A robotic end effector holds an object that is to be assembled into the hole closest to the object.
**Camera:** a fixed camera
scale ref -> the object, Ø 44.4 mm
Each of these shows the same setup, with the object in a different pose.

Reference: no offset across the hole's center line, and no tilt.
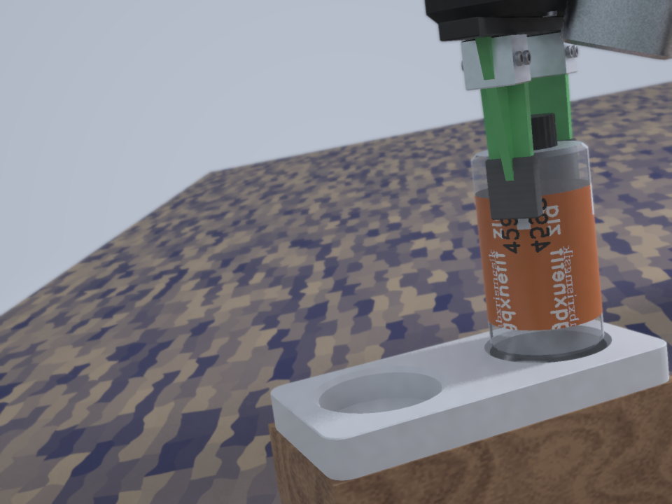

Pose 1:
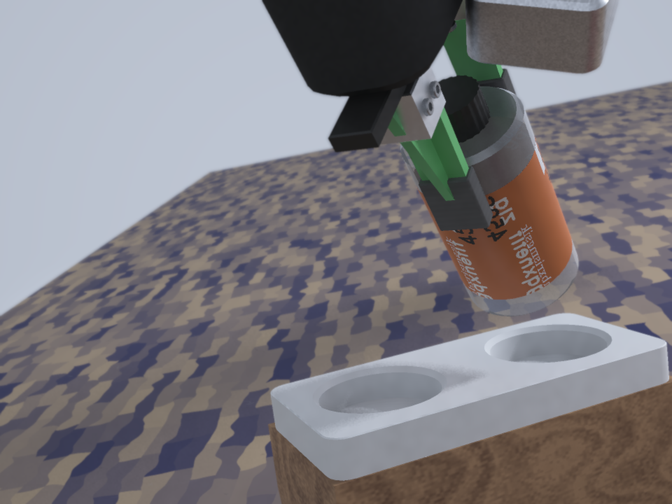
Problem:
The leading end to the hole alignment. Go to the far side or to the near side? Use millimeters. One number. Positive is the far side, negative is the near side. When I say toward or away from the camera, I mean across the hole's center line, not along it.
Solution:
2.7
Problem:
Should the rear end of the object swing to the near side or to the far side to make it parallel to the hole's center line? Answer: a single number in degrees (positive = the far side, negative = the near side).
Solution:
32
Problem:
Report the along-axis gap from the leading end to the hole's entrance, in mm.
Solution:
28.6 mm

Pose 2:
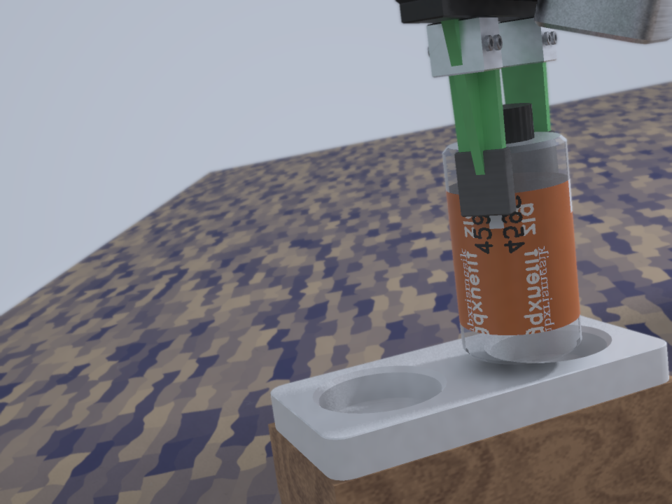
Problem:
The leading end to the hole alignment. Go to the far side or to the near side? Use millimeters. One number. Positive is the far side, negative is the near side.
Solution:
21.1
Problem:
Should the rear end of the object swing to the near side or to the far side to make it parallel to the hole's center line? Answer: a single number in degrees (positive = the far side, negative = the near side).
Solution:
2
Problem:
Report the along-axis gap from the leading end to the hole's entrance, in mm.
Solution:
6.2 mm

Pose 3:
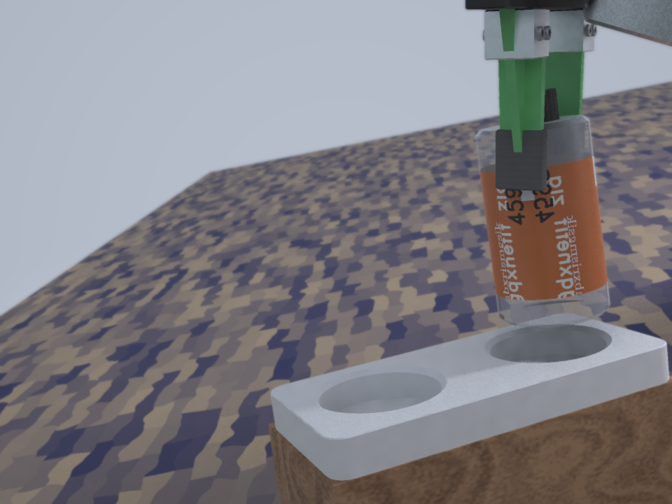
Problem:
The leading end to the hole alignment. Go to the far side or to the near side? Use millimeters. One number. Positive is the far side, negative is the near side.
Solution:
-9.9
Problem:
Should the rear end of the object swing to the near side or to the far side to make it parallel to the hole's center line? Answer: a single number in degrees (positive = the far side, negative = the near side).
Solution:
-1
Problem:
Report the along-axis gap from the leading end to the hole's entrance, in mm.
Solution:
9.0 mm

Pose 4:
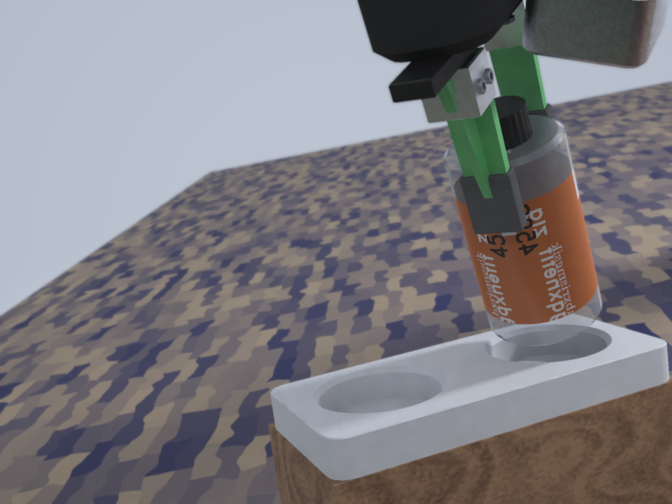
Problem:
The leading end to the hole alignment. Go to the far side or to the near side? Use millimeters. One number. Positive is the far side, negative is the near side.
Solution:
-0.5
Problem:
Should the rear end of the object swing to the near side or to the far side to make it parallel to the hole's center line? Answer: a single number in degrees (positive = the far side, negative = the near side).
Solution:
18
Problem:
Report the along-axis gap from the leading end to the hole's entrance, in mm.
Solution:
11.1 mm

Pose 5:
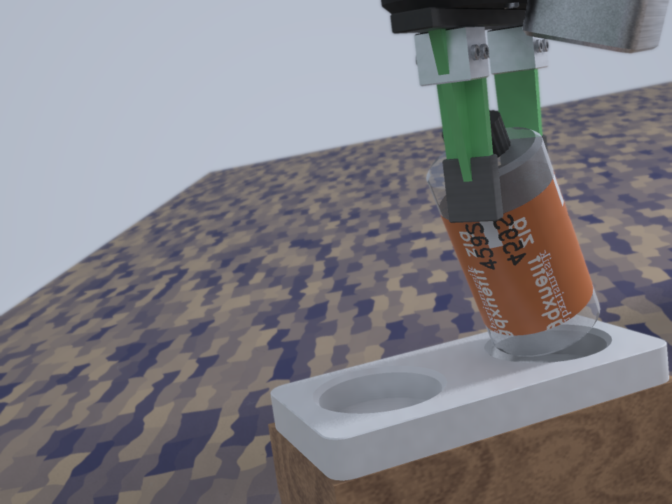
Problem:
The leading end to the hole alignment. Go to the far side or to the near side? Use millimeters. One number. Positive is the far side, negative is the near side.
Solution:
0.1
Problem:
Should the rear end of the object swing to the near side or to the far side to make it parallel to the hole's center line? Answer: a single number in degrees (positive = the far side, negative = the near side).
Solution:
16
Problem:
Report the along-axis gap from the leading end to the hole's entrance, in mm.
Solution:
7.2 mm

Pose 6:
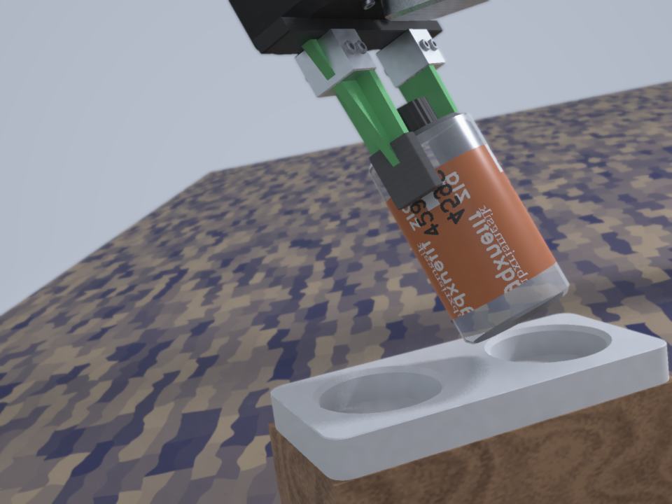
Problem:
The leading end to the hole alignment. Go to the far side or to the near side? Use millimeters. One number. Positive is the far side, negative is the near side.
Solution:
21.6
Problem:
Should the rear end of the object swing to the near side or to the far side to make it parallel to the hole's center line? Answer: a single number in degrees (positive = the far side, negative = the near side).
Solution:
-10
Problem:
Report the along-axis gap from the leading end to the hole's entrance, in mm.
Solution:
17.2 mm

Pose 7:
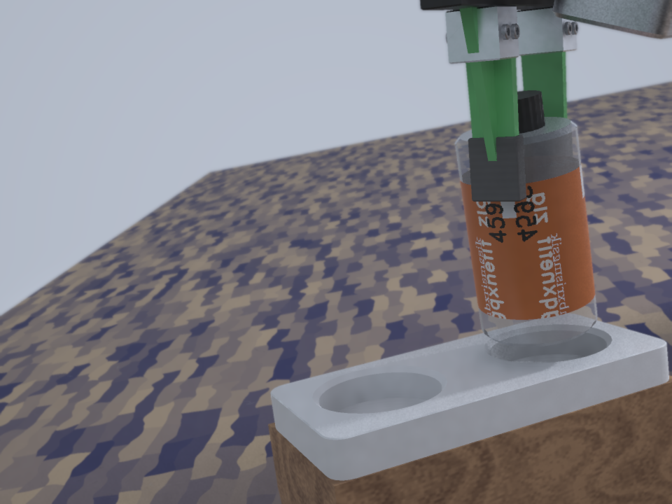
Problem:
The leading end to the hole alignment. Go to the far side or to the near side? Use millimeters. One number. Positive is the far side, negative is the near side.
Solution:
8.7
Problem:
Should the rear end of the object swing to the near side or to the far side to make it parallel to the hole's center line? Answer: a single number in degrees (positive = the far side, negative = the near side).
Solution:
6
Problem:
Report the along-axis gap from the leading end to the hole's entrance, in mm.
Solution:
9.8 mm
